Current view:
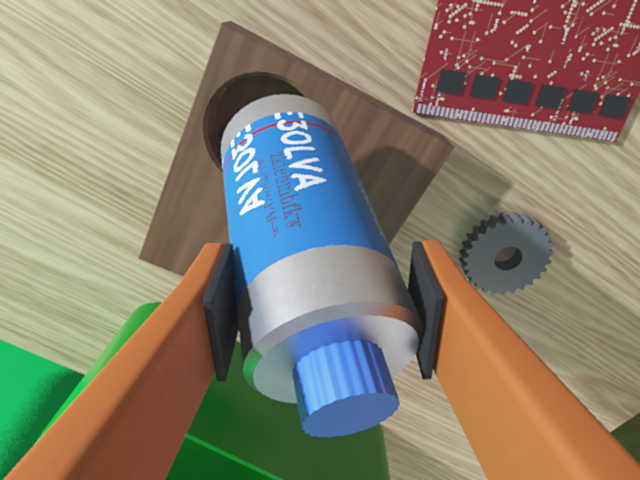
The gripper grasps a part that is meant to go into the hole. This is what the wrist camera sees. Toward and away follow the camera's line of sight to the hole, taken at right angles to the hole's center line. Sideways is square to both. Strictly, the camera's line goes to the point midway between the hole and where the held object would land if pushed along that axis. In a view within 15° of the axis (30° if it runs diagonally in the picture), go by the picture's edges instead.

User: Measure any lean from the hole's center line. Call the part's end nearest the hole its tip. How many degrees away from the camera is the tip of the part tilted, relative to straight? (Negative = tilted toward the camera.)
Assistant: -13°
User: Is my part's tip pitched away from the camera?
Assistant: No.
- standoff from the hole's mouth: 13.9 mm
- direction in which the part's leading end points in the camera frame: [-0.21, -0.71, 0.67]
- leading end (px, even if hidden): (280, 146)
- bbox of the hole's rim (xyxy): [206, 76, 318, 187]
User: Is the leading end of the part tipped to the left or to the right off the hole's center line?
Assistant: left
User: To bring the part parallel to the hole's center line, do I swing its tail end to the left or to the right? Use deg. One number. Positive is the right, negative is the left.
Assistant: -18
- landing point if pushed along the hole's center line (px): (283, 136)
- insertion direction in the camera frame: [0.00, -0.48, 0.88]
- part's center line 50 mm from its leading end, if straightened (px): (265, 201)
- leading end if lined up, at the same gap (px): (258, 145)
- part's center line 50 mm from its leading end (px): (306, 245)
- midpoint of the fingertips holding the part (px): (323, 280)
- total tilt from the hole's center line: 22 degrees
